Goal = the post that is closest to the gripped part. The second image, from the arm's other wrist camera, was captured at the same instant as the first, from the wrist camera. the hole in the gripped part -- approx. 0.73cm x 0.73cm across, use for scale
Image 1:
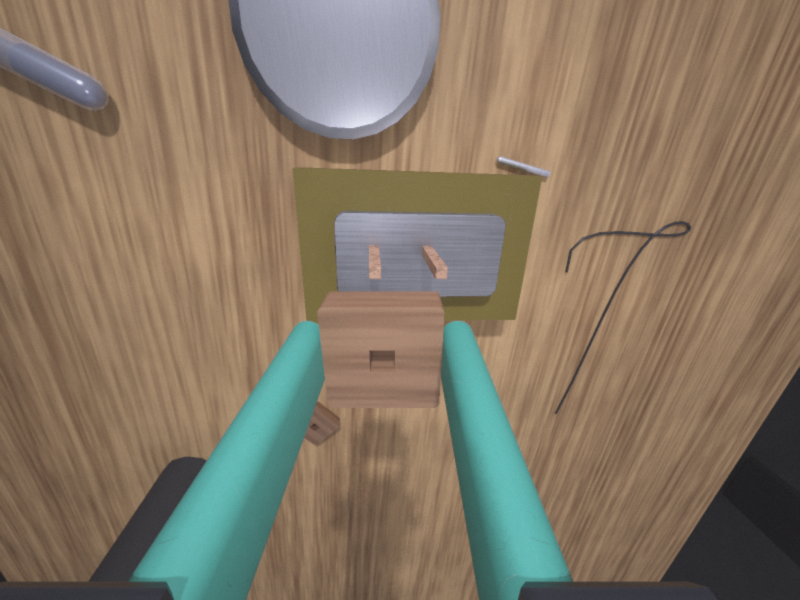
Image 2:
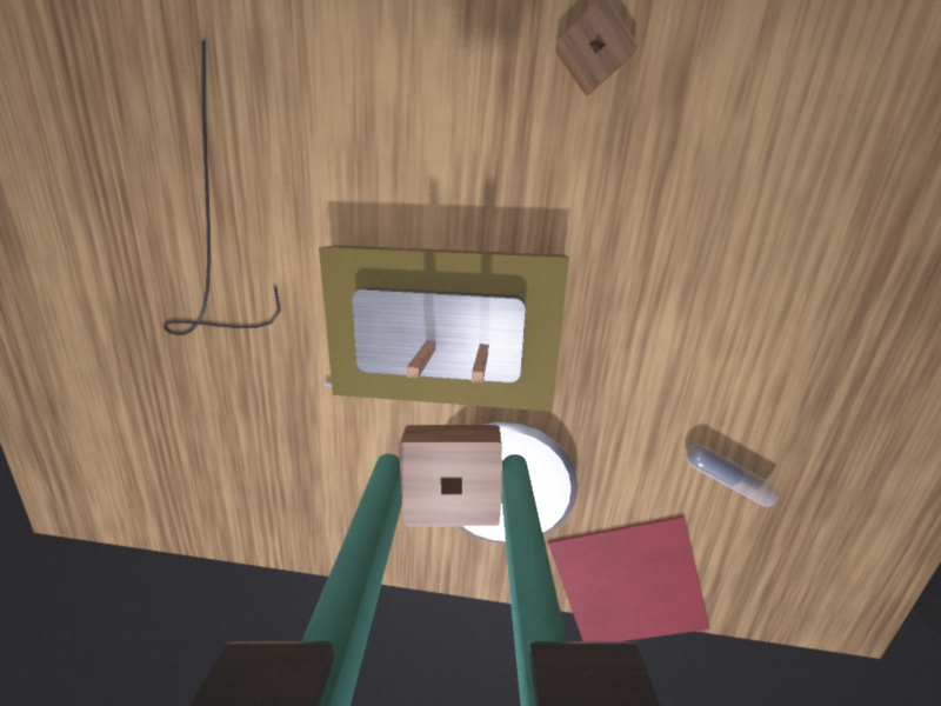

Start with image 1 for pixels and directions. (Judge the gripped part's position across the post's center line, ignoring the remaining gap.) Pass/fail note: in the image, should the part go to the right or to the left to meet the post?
To the left
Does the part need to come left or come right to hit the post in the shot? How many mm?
Left, 2 mm
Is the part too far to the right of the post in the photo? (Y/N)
Y
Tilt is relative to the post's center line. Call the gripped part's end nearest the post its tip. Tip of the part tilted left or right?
Right
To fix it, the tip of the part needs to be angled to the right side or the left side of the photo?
It needs to be angled to the left side.
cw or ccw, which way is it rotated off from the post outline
ccw
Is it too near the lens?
Yes
